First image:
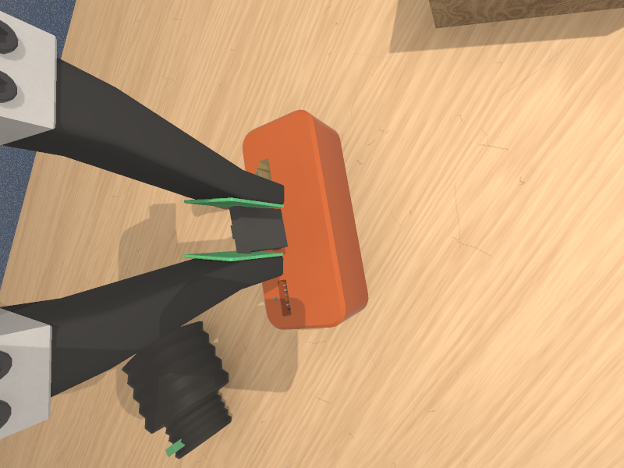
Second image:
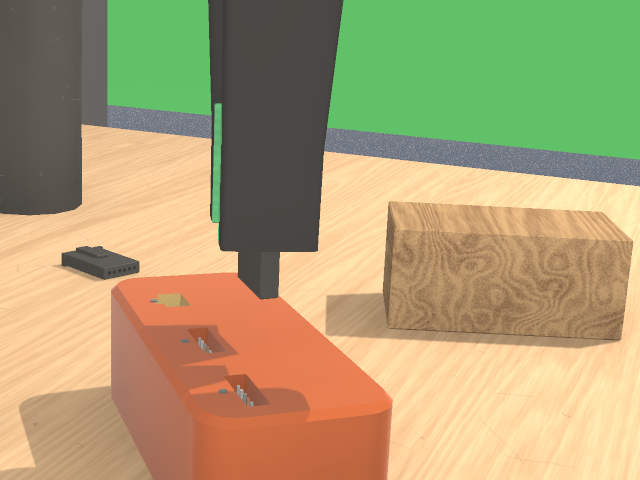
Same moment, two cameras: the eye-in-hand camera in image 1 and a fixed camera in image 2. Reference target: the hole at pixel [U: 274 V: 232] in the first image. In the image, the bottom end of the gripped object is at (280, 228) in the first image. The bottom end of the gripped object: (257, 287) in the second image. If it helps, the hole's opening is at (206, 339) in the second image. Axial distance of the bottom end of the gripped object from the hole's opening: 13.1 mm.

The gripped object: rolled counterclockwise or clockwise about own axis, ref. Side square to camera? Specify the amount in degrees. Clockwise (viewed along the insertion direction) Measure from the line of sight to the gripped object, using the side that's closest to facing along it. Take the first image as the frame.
Counterclockwise, 10°
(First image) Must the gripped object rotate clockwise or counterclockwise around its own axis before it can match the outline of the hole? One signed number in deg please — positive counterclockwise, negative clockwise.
-1
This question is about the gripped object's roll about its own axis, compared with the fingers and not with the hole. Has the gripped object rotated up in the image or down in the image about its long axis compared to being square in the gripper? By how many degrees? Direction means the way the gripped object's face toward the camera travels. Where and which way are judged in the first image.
Up, 13°
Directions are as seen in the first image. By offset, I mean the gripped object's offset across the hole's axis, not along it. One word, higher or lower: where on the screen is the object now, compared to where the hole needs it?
higher
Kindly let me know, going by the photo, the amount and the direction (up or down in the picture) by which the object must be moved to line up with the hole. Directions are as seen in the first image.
Down, 2.2 mm
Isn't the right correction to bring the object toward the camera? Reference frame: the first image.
No
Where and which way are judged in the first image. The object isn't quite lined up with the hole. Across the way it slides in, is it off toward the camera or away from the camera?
toward
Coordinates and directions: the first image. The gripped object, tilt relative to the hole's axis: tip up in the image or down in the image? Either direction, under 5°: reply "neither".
neither
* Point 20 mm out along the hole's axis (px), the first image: (249, 232)
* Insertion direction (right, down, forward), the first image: [0.49, 0.01, 0.87]
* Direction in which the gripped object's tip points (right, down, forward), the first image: [0.50, -0.02, 0.87]
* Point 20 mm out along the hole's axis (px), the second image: (207, 263)
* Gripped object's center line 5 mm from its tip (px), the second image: (258, 268)
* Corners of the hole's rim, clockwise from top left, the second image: (186, 329), (206, 327), (227, 351), (205, 353)
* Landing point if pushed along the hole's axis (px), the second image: (255, 336)
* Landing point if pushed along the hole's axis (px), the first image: (295, 228)
